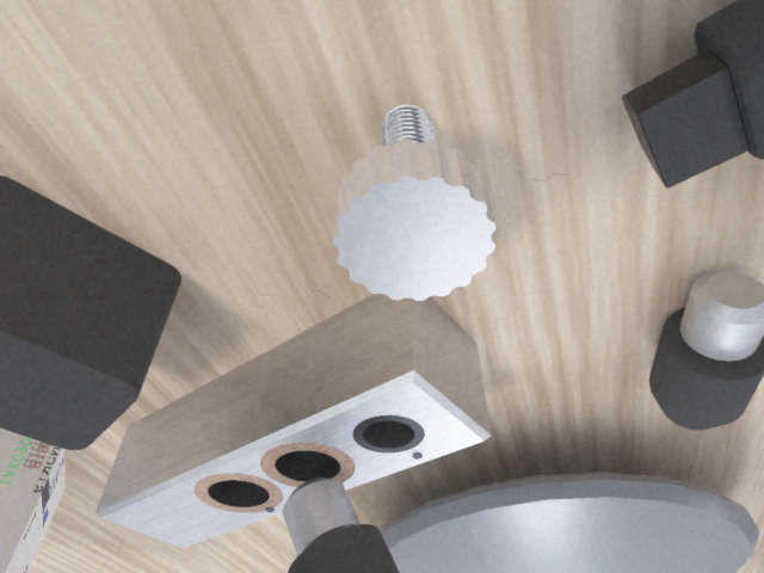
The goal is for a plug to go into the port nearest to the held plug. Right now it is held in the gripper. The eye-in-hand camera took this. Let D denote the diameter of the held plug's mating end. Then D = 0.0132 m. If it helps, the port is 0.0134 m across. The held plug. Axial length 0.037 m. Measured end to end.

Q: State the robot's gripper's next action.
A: Tilt the plug's back end 24° to the left and 7° away from the viewer, pivoting on its tip. Move the plug 0.001 m to the left and 0.005 m toward the viewer. Then slide it straight in.
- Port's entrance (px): (307, 466)
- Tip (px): (310, 492)
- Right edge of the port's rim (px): (340, 468)
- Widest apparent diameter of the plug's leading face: 46 px
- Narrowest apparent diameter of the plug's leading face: 22 px
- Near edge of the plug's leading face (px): (310, 479)
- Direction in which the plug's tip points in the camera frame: [-0.42, -0.59, 0.68]
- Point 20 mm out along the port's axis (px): (297, 572)
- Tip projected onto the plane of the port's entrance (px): (311, 478)
